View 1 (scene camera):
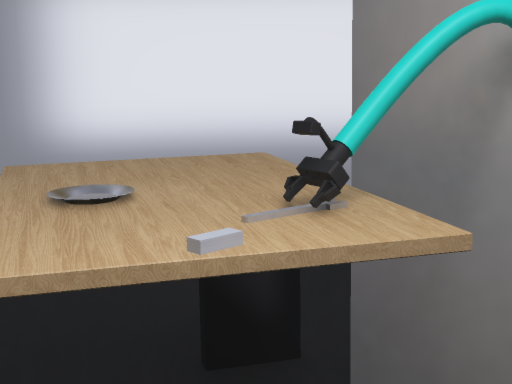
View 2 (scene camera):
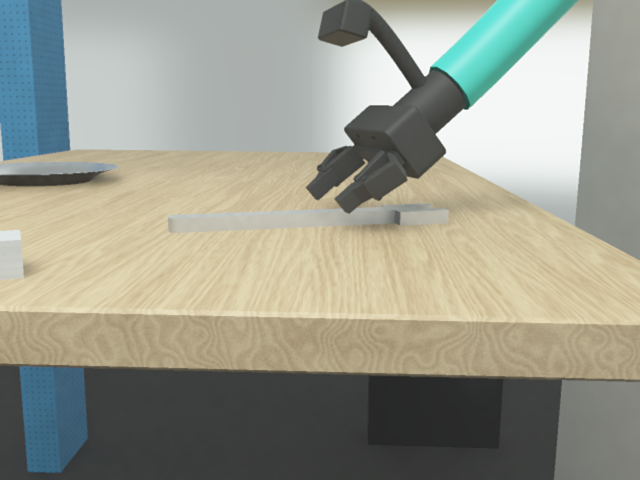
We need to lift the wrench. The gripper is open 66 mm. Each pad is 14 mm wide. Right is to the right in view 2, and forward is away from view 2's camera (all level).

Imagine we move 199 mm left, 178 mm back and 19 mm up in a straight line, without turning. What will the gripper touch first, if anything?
Nothing
